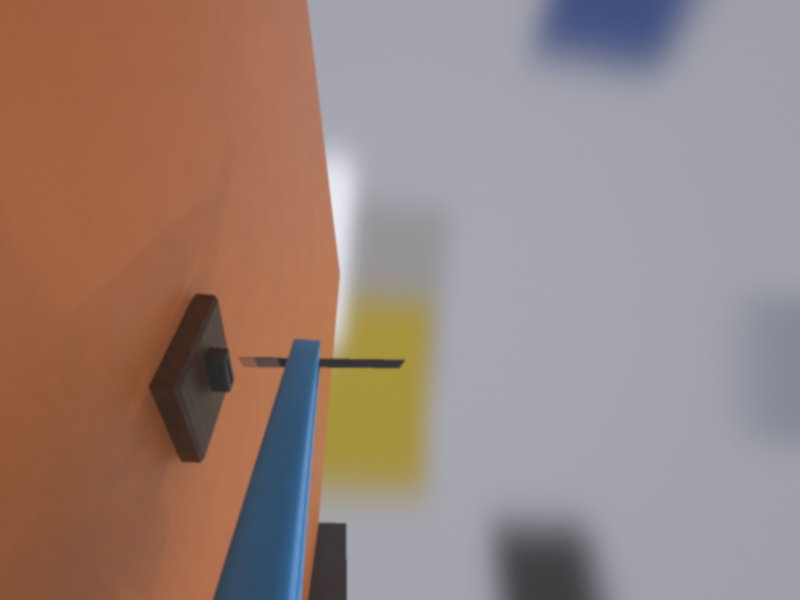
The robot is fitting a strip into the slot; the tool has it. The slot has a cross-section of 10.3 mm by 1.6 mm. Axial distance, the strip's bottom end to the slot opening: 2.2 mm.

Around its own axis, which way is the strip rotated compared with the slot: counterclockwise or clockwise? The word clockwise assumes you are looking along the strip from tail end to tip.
Counterclockwise
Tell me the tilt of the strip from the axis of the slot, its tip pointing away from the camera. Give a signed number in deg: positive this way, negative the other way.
-3
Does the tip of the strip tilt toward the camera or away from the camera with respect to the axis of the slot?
Toward
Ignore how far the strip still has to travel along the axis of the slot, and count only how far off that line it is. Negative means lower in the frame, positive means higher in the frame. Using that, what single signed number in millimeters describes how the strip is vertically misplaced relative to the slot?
+2.5 mm
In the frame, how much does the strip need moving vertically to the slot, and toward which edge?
2.5 mm, toward the bottom edge
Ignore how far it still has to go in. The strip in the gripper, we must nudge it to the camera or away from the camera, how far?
To the camera, 1.8 mm.
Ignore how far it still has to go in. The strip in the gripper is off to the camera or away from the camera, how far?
Away from the camera, 1.8 mm.
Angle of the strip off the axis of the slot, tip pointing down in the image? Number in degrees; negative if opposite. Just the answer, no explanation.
3
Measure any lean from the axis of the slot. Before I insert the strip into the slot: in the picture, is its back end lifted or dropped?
Lifted
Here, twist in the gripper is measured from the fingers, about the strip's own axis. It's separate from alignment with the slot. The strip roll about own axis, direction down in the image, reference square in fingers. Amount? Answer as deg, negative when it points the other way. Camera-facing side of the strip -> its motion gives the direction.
19
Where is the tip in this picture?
(241, 362)
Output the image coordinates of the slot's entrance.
(229, 370)
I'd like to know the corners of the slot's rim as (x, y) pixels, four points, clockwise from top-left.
(228, 356), (232, 380), (231, 384), (226, 361)
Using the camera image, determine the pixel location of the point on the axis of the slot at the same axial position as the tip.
(238, 371)
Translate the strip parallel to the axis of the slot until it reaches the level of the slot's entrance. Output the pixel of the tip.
(232, 361)
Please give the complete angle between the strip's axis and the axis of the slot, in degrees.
4
